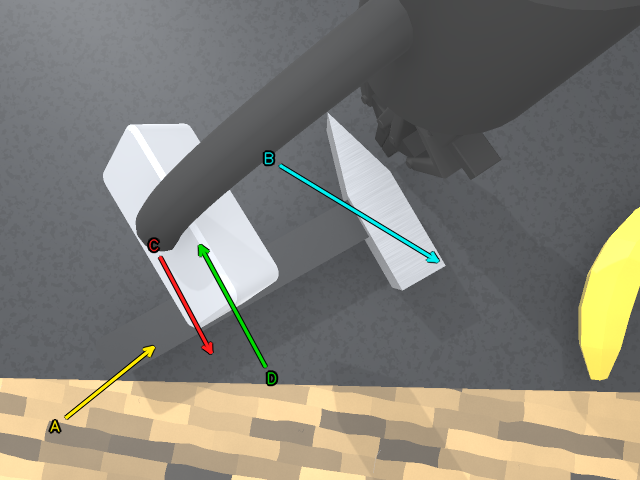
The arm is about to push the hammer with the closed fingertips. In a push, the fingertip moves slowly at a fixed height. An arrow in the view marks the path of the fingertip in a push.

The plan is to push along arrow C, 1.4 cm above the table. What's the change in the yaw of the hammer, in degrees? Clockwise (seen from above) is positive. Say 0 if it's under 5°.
-22
